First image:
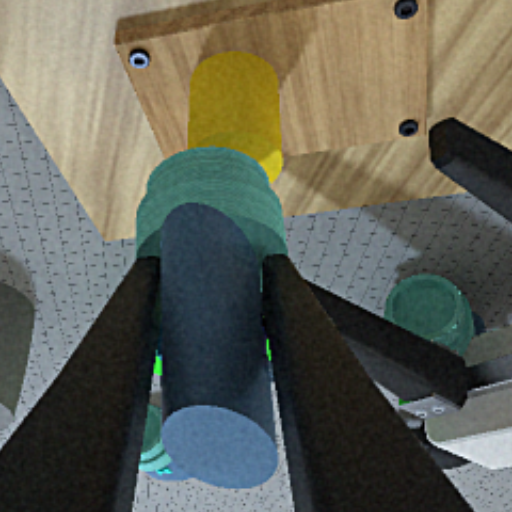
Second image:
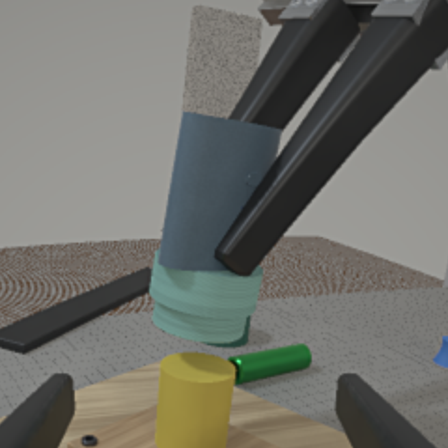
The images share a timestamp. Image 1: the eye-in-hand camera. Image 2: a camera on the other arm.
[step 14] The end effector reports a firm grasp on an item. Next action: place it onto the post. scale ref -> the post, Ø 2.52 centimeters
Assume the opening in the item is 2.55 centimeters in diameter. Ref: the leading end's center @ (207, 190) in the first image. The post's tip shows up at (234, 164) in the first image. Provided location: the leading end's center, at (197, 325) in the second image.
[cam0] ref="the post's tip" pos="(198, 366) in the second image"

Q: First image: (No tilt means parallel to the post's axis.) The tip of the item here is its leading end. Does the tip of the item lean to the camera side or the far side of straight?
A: It leans to the far side, by 3.1°.

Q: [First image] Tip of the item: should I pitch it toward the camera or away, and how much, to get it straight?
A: Toward, 3.1°

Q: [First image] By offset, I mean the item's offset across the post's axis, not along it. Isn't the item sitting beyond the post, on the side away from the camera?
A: No

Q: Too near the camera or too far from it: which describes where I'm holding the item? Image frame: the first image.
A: Too near the camera.

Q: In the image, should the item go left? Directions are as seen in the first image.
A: No

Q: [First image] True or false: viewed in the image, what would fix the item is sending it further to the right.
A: True

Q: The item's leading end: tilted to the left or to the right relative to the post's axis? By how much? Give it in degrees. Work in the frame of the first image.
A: Left, 3.2°

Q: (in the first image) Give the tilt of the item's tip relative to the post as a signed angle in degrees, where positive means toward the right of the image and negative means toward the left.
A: -3.2°
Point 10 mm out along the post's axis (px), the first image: (234, 194)
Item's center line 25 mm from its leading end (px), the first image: (212, 271)
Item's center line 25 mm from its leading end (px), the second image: (210, 253)
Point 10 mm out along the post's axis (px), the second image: (200, 338)
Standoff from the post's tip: 12 mm
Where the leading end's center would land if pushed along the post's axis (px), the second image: (194, 357)
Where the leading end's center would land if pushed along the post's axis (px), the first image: (208, 155)
